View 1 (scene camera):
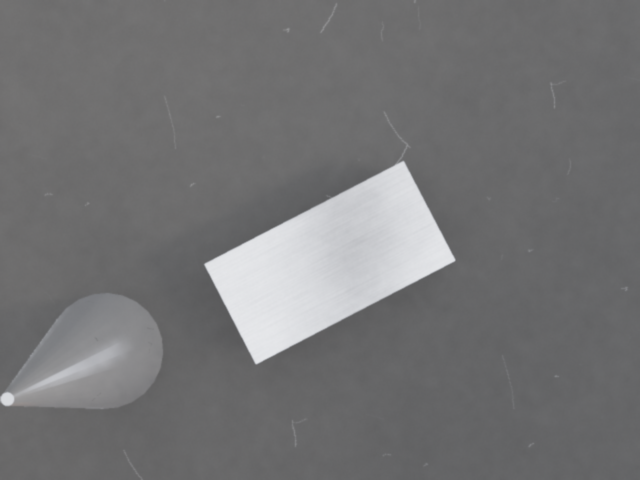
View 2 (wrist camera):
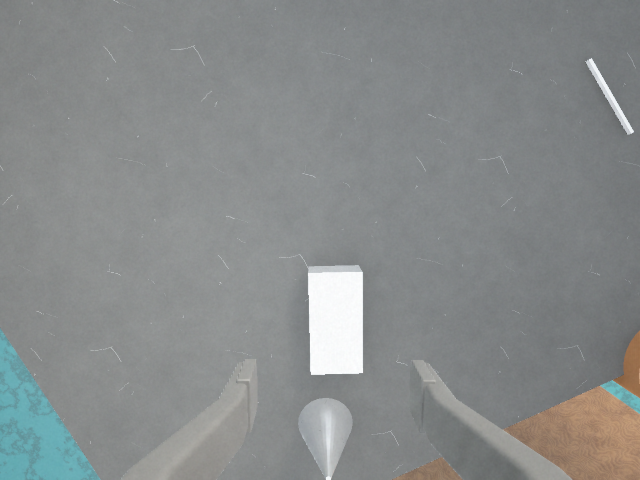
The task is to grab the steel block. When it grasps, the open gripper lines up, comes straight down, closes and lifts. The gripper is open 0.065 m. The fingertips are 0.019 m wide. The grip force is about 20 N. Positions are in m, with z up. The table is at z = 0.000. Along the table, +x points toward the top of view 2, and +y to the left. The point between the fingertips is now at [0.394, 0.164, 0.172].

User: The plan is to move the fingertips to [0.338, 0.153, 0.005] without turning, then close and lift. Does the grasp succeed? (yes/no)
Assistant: yes

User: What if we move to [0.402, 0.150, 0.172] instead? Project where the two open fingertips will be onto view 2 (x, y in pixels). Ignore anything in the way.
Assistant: [290, 364] and [442, 365]

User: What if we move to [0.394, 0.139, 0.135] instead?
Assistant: [313, 344] and [437, 345]
